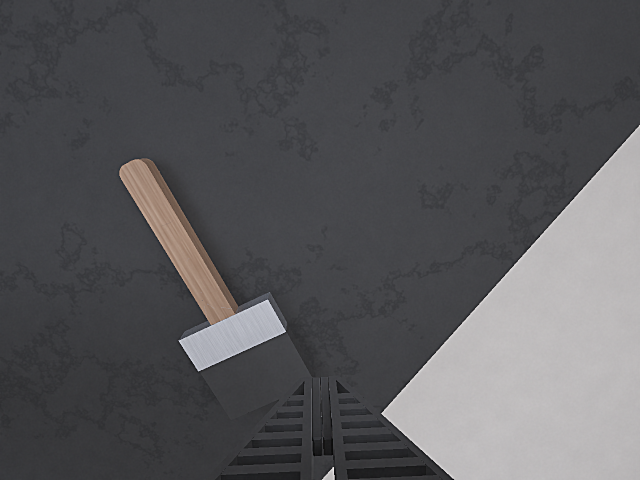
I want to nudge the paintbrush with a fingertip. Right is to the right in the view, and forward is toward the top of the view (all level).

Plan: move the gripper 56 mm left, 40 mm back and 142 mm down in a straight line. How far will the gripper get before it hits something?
About 143 mm
